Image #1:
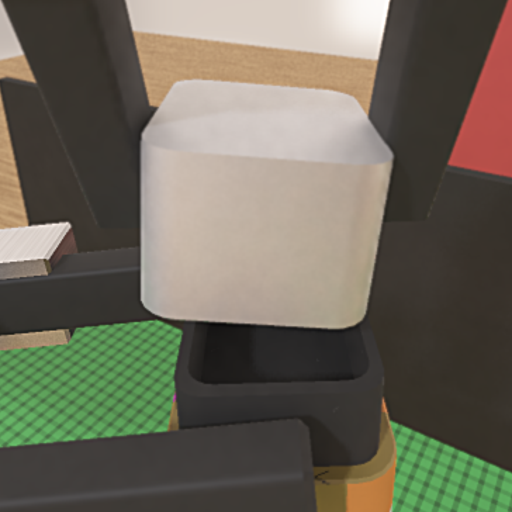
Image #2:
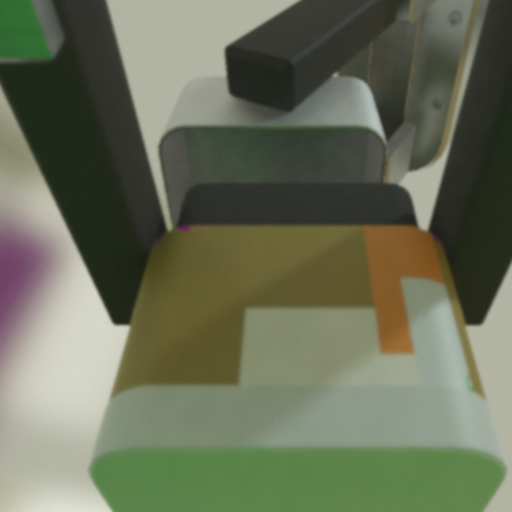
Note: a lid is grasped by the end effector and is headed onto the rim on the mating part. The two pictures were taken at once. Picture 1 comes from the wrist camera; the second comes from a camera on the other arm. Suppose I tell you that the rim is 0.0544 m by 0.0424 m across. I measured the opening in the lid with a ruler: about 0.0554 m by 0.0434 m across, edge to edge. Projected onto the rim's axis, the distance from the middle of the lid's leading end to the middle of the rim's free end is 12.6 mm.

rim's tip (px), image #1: [275, 311]
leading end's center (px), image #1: [254, 251]
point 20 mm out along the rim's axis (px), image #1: [274, 235]
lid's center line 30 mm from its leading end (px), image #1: [265, 130]
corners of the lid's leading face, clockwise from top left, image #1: [174, 196], [334, 208], [372, 332], [133, 317]
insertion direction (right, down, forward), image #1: [0.02, 0.93, 0.38]
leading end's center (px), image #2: [274, 206]
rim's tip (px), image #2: [297, 250]
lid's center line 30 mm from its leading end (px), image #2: [277, 155]
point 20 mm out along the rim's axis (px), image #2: [297, 203]
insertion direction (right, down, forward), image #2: [0.00, 0.72, -0.70]
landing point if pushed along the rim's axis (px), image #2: [272, 237]
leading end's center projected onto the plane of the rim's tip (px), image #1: [256, 296]
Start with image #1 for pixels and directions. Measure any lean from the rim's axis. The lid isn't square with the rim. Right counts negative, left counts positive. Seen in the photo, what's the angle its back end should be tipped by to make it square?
6°
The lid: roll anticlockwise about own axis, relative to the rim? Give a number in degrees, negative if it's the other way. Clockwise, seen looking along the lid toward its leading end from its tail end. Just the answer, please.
0
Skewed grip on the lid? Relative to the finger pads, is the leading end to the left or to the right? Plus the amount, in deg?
left, 6°
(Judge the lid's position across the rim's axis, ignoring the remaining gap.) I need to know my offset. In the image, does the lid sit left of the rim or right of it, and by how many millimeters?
Left of it, 5 mm
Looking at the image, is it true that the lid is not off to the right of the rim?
Yes
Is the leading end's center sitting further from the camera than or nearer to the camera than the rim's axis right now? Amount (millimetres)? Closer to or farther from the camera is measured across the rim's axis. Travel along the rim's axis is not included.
further, 6 mm
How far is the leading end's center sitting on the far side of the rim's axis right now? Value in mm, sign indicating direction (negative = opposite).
6
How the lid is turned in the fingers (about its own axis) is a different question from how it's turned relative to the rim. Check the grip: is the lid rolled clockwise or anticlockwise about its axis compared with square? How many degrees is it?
0°
